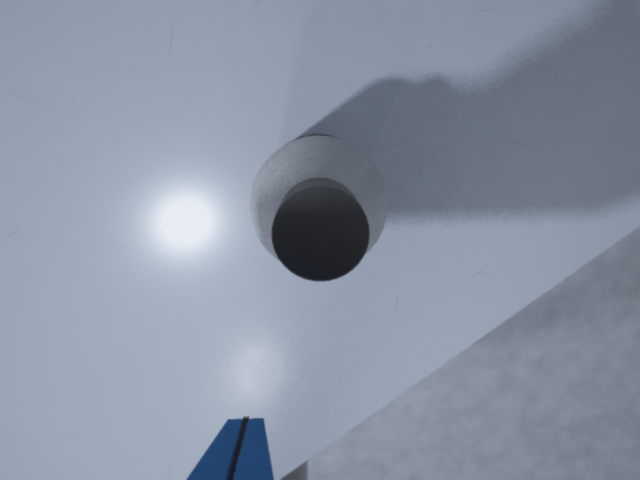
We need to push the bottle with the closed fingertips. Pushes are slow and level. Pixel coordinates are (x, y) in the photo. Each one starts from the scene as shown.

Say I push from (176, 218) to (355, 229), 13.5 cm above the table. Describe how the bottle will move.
It starts to tip over.

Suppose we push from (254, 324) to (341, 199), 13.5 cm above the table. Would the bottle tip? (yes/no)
yes
